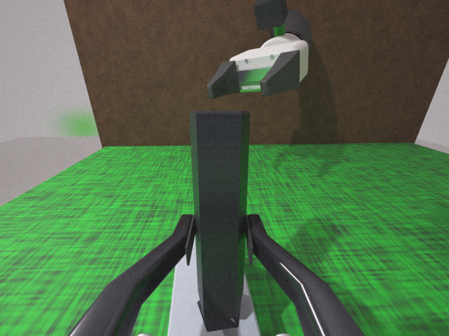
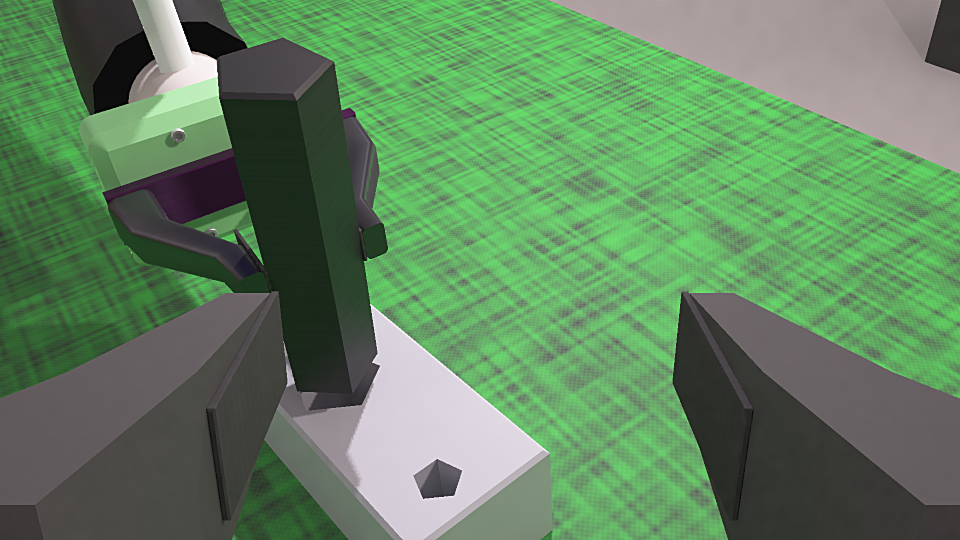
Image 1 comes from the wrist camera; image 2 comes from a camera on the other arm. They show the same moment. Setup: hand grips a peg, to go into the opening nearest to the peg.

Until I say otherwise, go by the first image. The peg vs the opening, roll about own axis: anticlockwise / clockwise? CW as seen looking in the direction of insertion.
Clockwise
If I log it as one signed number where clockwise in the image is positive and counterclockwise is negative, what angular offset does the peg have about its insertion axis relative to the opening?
8°
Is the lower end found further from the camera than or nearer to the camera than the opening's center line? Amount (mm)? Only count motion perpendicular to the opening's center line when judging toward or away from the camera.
Further, 0.1 mm
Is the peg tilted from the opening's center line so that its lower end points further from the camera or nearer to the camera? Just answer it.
Nearer
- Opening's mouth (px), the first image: (220, 306)
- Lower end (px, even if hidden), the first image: (220, 299)
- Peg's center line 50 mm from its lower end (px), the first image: (220, 235)
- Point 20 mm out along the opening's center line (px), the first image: (220, 287)
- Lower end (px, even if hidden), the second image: (332, 364)
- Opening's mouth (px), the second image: (336, 380)
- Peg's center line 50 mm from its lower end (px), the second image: (311, 265)
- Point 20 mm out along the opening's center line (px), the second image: (326, 340)
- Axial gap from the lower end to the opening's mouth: 8.1 mm
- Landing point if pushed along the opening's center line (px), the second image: (336, 380)
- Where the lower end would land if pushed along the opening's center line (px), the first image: (220, 306)
